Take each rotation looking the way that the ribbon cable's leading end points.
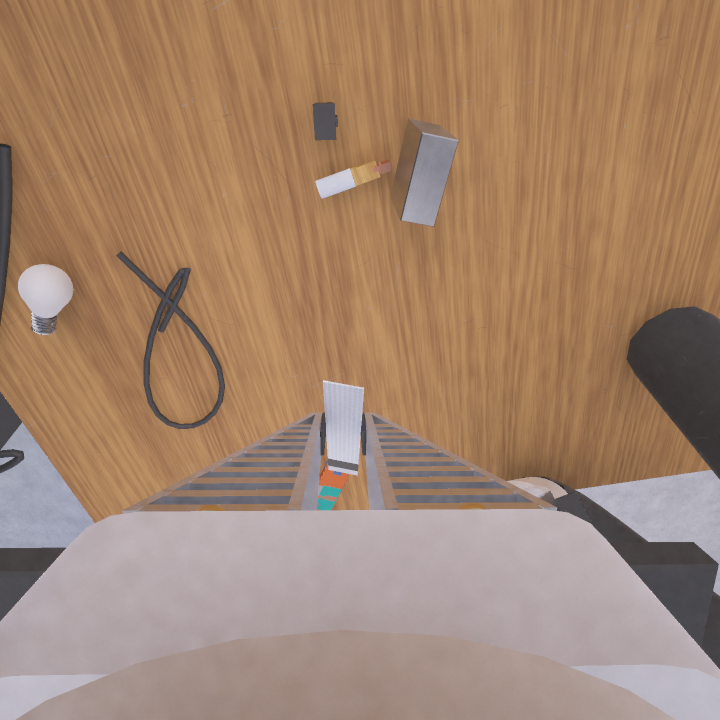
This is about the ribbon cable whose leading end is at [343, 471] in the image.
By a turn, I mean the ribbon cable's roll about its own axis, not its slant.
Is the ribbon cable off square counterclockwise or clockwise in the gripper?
clockwise

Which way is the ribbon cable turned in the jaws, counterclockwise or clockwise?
clockwise
